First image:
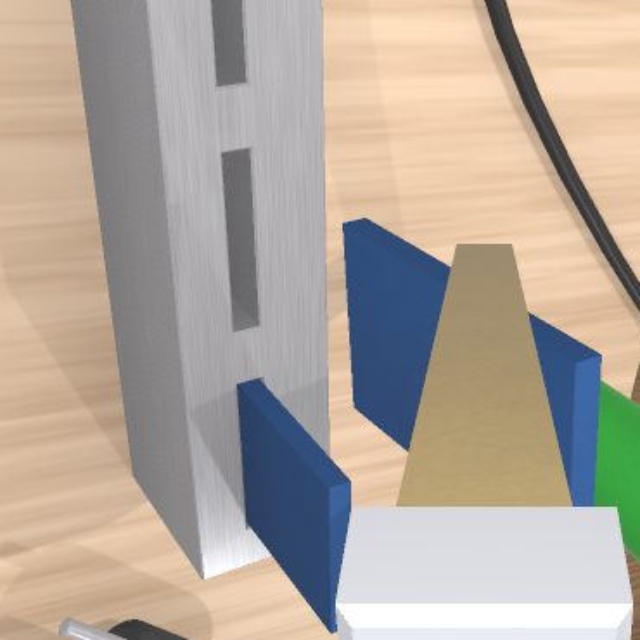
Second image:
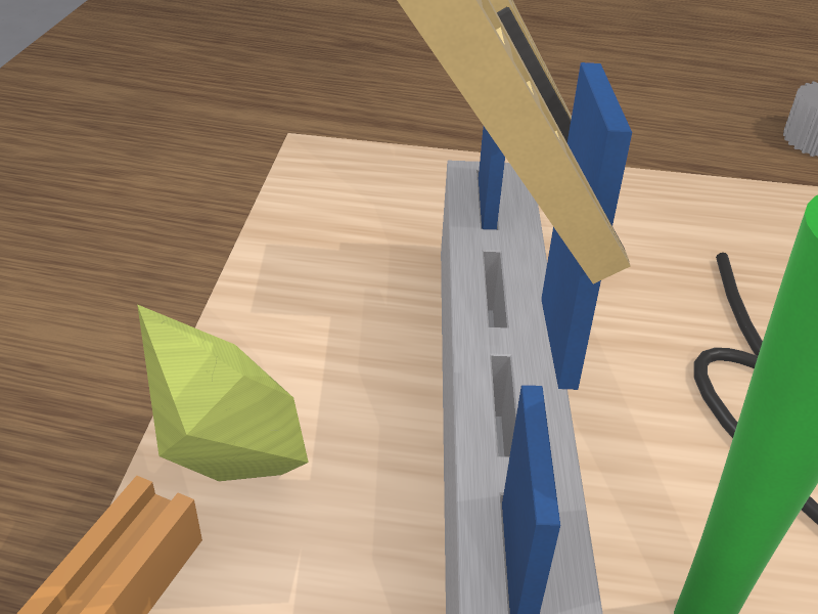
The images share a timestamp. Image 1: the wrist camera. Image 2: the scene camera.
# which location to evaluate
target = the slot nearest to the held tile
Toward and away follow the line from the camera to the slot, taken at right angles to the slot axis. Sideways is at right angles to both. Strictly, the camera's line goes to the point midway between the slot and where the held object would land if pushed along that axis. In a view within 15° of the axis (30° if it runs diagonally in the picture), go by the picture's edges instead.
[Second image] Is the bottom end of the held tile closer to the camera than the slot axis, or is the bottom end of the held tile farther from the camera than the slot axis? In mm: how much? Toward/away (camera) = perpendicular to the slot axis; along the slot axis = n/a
2.2 mm closer
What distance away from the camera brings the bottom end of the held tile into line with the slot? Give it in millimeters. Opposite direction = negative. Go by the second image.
2.2
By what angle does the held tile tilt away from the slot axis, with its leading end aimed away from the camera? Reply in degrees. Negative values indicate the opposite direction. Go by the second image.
-6
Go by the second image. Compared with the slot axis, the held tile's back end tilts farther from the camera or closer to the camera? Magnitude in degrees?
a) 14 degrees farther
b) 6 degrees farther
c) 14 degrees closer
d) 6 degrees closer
b
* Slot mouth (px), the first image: [242, 244]
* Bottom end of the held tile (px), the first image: [358, 315]
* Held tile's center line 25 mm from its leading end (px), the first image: [439, 372]
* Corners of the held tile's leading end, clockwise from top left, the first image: [341, 222], [365, 217], [374, 400], [353, 407]
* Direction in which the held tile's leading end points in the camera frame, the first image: [-0.57, -0.41, 0.72]
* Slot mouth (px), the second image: [504, 402]
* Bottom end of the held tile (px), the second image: [558, 342]
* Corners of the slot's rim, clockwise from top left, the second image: [491, 354], [510, 355], [519, 456], [498, 455]
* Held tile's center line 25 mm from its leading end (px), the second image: [575, 250]
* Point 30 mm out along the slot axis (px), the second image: [518, 313]
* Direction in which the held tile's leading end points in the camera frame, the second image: [-0.05, 0.82, 0.58]
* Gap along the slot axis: 25.3 mm
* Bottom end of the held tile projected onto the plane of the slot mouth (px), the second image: [544, 416]
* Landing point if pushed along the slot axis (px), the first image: [292, 255]
